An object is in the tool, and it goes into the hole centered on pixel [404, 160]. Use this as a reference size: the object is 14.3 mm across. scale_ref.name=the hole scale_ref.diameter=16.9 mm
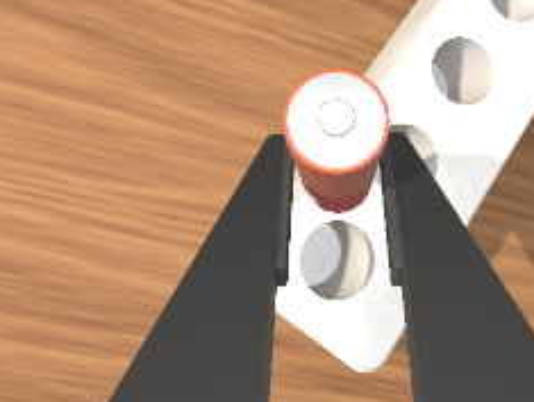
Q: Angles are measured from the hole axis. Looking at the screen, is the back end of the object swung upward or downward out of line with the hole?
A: upward
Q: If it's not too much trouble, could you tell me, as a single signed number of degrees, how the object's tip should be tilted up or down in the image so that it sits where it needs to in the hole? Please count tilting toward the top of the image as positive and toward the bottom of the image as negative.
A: +9°
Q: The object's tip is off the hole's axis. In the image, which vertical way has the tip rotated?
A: Down
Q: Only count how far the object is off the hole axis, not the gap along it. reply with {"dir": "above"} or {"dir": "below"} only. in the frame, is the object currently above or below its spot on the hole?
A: {"dir": "below"}
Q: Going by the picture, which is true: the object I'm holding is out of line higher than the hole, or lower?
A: lower
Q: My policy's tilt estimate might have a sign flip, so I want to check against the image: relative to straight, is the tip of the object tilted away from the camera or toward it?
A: The tip is tilted away from the camera.
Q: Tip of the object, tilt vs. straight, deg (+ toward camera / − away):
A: -16°
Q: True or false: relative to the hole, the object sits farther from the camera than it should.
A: False
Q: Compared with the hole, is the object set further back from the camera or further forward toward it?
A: Further forward
